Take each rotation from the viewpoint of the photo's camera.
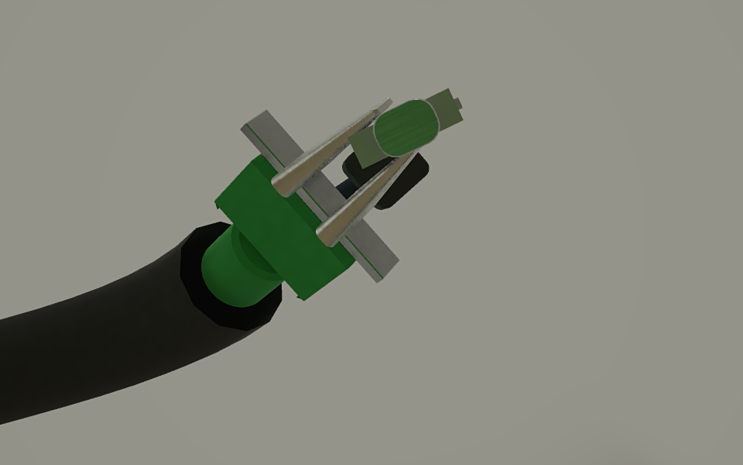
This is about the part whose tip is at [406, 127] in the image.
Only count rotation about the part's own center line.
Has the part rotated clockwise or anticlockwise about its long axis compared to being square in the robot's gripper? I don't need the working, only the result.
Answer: clockwise
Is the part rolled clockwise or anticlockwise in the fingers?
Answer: clockwise
